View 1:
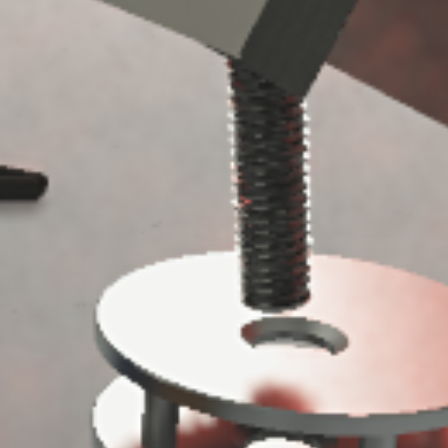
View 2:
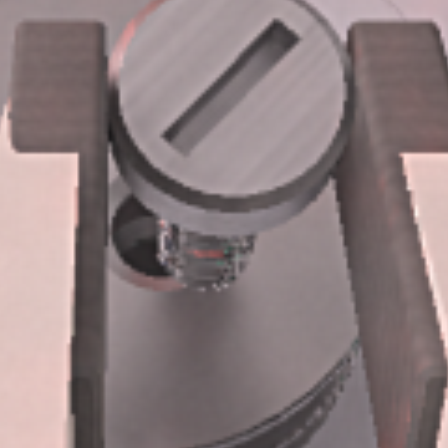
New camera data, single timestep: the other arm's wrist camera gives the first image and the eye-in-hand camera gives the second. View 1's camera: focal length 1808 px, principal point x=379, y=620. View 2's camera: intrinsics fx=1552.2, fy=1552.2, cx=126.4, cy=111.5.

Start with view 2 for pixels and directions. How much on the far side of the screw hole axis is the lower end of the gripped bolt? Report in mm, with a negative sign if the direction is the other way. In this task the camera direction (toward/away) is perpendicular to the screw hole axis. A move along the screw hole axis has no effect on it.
-5.0
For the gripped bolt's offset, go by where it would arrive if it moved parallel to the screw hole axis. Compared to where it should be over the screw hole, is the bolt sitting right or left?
right
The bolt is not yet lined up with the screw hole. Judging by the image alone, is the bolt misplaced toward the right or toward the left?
Toward the right
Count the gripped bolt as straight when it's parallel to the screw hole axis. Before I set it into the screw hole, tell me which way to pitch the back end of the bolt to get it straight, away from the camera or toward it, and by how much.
Away from the camera by 7.3°
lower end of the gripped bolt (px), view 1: x=275, y=299
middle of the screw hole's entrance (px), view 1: x=294, y=336
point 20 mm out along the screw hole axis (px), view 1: x=307, y=195
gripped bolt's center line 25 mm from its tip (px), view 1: x=268, y=112
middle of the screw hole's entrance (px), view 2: x=161, y=225
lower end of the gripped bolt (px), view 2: x=203, y=245
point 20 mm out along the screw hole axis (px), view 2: x=165, y=148
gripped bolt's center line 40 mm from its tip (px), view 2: x=225, y=122
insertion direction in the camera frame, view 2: [0.00, 0.45, 0.89]
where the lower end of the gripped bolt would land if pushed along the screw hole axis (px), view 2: x=200, y=271
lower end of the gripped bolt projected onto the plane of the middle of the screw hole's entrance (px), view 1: x=270, y=351
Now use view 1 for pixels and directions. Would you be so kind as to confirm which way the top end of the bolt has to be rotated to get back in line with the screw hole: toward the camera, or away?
Away
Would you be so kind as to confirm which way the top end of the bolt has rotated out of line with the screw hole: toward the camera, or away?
Toward
